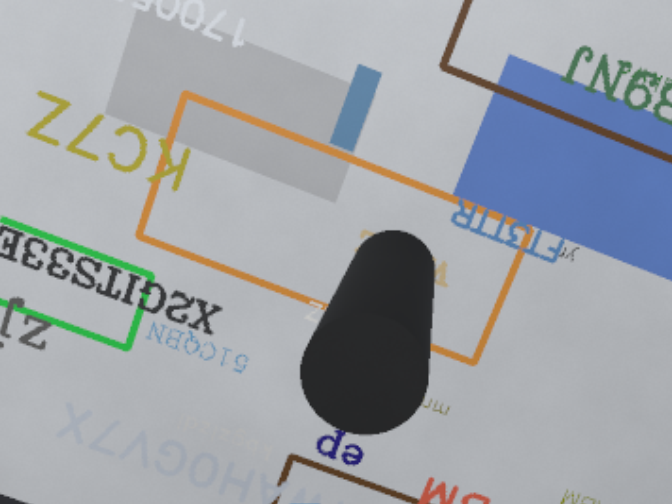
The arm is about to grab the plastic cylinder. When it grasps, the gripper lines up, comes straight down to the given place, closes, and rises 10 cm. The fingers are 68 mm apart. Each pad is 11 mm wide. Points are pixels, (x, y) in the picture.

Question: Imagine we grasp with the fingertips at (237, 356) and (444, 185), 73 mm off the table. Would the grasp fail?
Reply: Yes.
